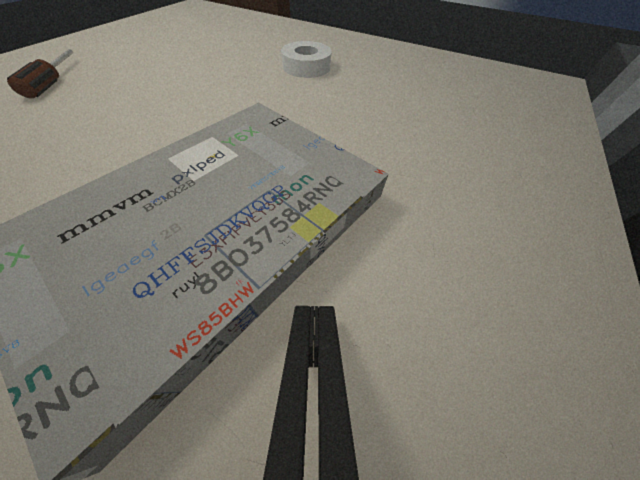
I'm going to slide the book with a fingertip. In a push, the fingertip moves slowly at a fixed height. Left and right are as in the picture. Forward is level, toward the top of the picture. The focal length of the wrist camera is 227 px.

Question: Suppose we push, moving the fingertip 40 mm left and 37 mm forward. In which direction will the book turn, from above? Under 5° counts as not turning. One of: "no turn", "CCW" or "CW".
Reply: no turn

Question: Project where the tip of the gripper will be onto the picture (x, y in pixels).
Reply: [254, 256]

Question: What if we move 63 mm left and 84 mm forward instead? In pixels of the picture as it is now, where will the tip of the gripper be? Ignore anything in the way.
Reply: [233, 201]

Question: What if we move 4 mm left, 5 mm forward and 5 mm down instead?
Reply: [308, 307]

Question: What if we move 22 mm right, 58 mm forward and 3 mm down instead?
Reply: [346, 234]

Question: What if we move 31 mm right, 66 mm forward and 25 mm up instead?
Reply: [363, 199]

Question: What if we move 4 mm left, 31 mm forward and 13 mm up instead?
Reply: [309, 256]
